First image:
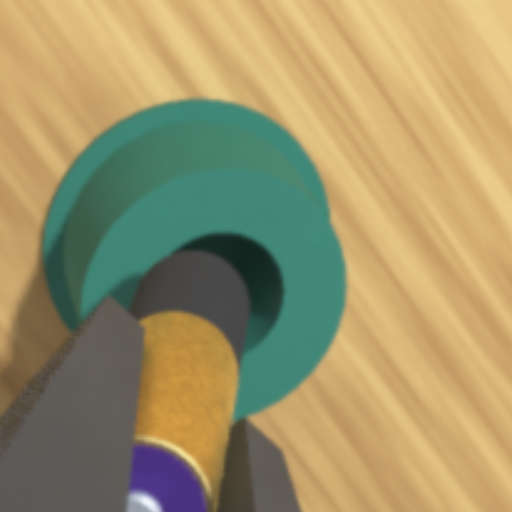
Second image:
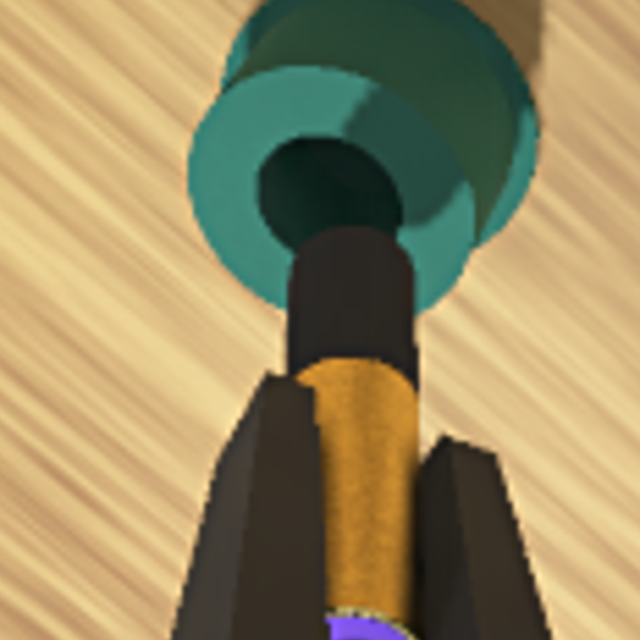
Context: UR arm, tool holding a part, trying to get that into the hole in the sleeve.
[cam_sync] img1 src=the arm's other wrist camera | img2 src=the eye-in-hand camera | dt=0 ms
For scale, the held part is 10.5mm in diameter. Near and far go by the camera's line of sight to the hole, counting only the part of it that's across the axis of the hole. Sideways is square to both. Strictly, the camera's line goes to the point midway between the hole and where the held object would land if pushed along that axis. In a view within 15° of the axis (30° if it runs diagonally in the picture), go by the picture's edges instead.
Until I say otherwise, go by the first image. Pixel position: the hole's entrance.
x=216, y=298
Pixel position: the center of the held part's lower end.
x=192, y=306
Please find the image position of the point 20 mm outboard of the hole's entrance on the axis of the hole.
x=263, y=396
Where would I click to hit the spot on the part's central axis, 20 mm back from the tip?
x=170, y=386
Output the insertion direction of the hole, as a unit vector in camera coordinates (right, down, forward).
[-0.27, -0.15, 0.95]
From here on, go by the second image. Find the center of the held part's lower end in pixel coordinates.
x=352, y=275
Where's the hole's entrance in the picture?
x=328, y=203
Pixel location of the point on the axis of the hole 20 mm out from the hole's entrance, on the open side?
x=248, y=332
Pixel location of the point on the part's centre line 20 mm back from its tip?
x=349, y=432
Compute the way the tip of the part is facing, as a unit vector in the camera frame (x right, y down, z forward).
[0.02, -0.60, 0.80]
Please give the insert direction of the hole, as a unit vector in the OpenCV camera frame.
[0.31, -0.55, 0.78]
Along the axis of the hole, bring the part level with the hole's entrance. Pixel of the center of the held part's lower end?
x=379, y=228
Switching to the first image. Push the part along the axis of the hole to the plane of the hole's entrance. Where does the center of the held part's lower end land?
x=177, y=272
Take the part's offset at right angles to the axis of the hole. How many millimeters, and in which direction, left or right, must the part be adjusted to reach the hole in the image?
2.4 mm, right
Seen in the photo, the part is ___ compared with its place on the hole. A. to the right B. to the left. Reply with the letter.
B
